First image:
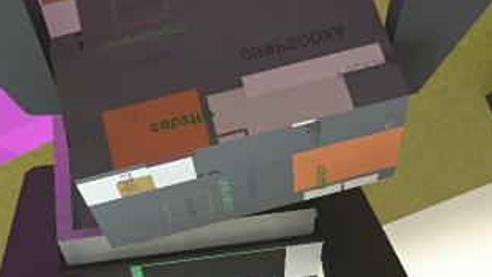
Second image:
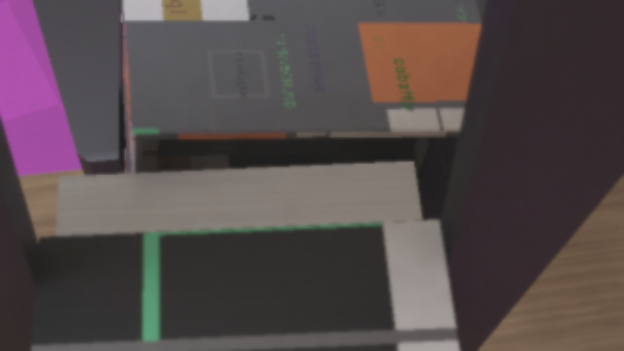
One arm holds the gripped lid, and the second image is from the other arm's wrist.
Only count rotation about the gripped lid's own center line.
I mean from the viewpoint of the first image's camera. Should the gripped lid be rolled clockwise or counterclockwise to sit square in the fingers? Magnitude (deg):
Clockwise, 10.9°

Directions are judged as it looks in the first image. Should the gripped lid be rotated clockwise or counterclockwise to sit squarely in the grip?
Clockwise

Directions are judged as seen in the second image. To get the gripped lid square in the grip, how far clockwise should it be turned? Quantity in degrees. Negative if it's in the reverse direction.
-10.9
